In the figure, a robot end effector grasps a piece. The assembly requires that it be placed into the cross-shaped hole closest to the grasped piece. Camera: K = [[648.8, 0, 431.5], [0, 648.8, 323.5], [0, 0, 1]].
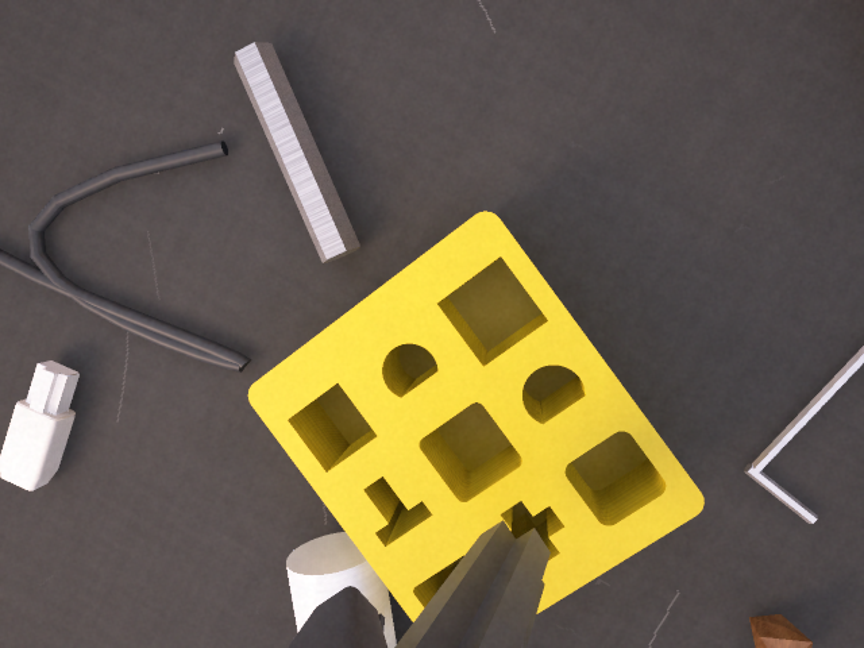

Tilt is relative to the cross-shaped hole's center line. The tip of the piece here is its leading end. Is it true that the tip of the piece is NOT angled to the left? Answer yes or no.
yes
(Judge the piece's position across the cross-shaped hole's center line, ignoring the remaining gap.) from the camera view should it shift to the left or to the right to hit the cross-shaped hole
to the right
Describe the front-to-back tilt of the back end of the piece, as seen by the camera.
Leaning toward the camera
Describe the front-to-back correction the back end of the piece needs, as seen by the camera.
Leaning away from the camera
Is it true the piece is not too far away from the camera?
Yes
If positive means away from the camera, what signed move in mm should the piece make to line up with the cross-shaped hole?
+3 mm
